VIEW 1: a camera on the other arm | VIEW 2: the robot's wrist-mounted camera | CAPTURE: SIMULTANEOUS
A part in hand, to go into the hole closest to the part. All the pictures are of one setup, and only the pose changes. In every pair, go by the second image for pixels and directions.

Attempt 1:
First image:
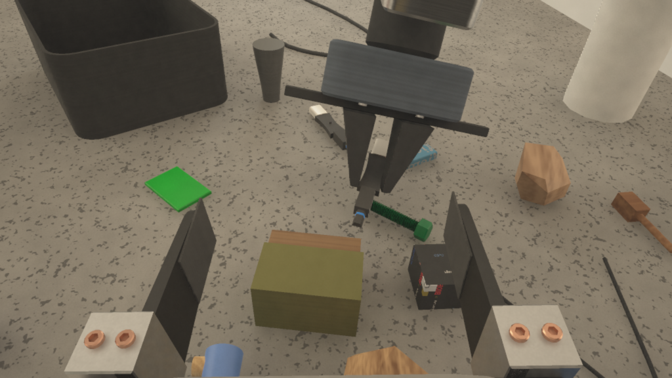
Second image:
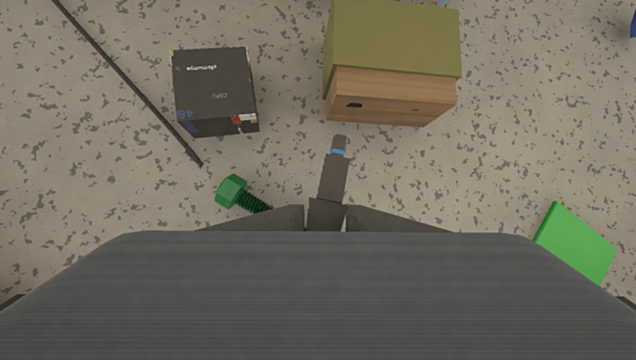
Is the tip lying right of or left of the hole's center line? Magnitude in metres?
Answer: 0.0056 m left
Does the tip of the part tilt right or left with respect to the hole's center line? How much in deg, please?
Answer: 9° right
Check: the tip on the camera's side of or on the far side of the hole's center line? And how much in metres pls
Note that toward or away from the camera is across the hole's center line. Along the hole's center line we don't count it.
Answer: 0.0053 m to the camera's side

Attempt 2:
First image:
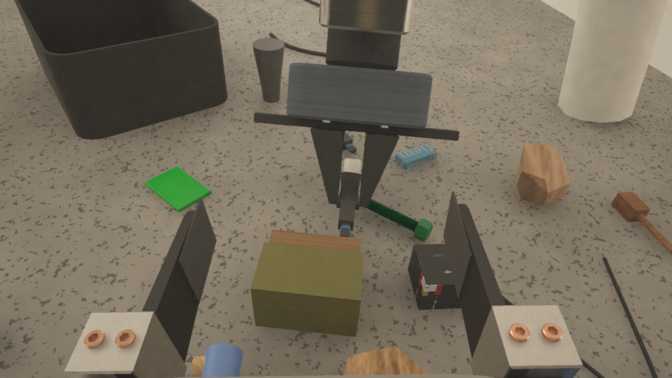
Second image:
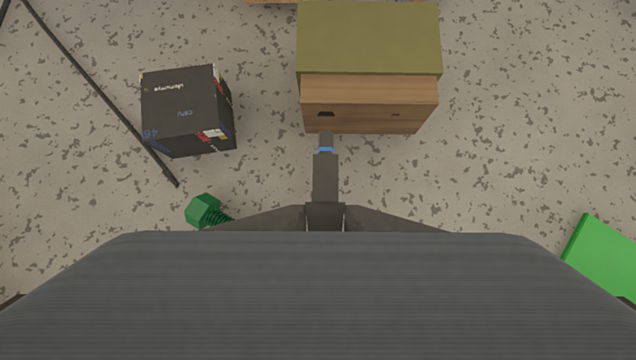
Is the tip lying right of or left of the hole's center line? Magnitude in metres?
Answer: 0.0000 m
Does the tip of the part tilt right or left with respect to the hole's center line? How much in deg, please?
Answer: 0°
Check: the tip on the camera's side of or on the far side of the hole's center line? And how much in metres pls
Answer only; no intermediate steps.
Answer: 0.0000 m

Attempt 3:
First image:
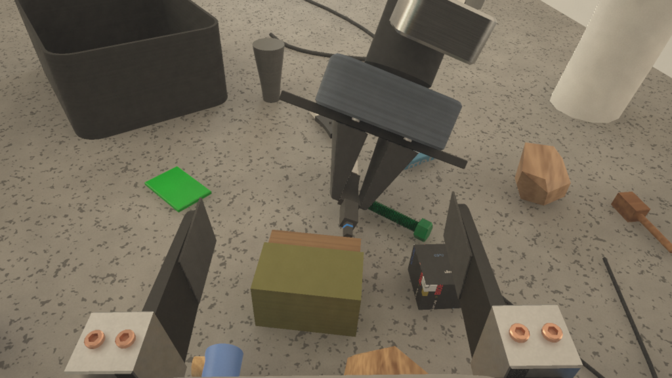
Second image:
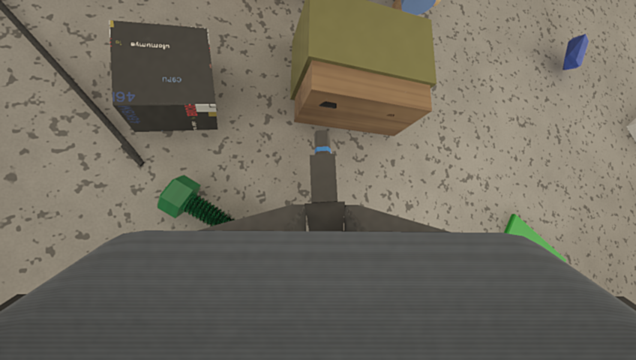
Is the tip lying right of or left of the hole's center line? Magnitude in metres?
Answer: 0.0027 m left
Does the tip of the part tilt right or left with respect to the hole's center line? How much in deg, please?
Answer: 3° left
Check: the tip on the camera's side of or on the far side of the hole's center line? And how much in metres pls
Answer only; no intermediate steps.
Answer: 0.0010 m to the far side

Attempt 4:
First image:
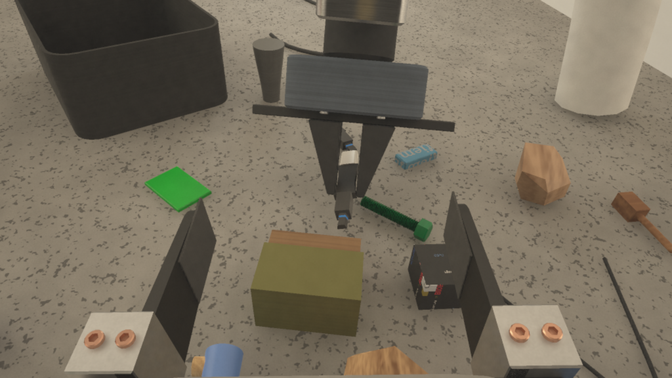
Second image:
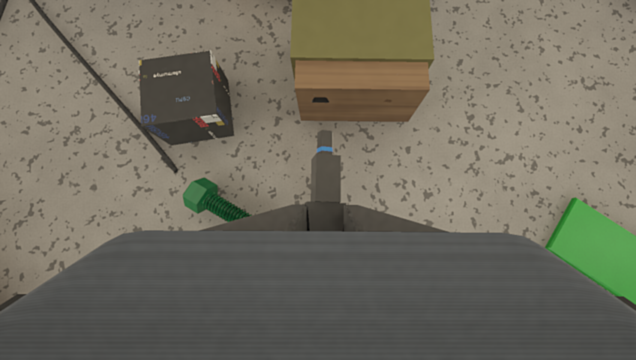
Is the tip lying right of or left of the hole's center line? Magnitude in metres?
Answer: 0.0023 m right
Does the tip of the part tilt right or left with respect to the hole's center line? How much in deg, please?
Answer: 0°
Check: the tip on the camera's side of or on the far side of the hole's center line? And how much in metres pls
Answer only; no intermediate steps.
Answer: 0.0020 m to the camera's side

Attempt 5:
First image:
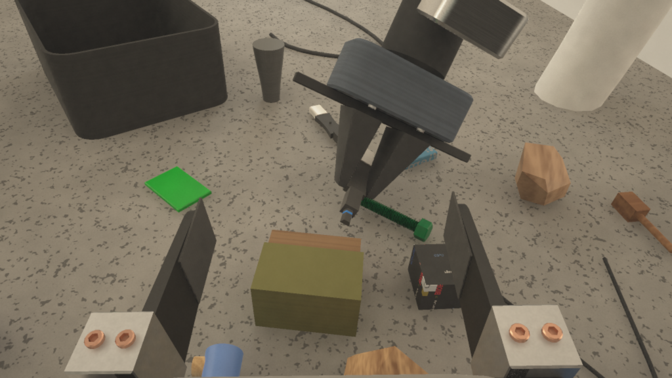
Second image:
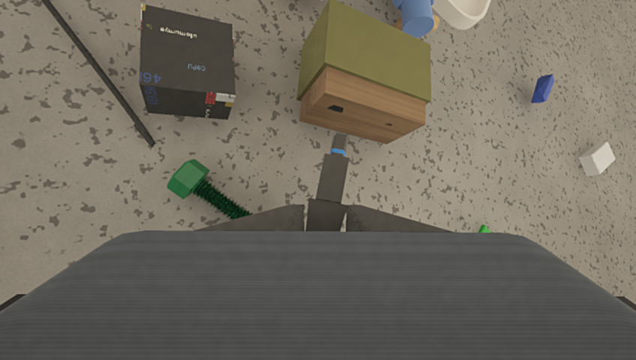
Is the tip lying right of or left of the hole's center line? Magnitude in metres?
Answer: 0.0027 m right
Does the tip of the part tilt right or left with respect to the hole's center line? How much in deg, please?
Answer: 7° right
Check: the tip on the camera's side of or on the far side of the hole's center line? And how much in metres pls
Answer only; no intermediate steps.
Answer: 0.0052 m to the camera's side

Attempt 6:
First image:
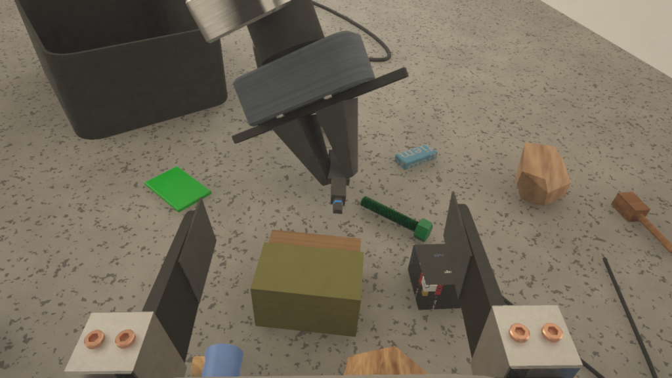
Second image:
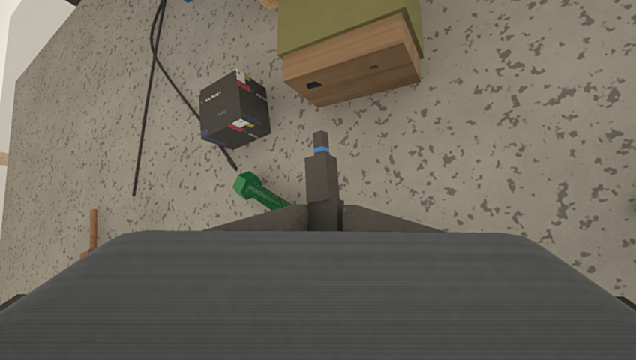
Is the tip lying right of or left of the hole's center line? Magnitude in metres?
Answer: 0.0024 m right
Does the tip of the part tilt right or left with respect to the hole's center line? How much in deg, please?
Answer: 3° left
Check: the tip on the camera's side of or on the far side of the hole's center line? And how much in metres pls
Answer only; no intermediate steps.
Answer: 0.0069 m to the camera's side
